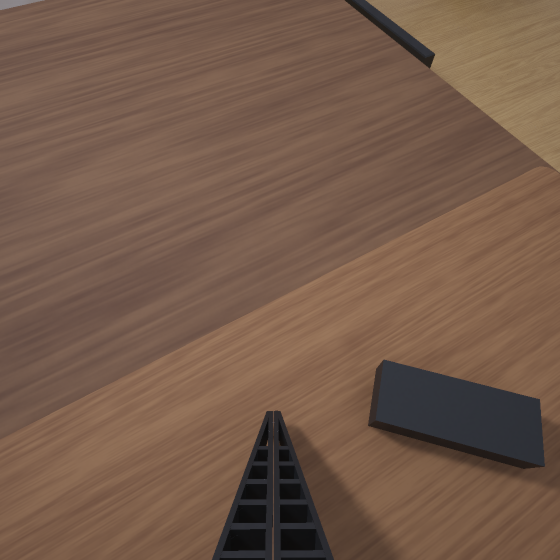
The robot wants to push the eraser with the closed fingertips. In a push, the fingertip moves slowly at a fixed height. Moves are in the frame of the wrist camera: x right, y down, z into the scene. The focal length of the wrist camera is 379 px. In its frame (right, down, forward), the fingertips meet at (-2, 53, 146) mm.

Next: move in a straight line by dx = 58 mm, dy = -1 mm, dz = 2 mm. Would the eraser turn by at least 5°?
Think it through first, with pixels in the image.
The push goes from (273, 419) to (422, 413).
In the image, it goes mostly right.
The center of mass is at (452, 412).
The push's line passes through the center of mass.
Pushing right, through the center of mass, slides it with almost no turn.
Answer: No.
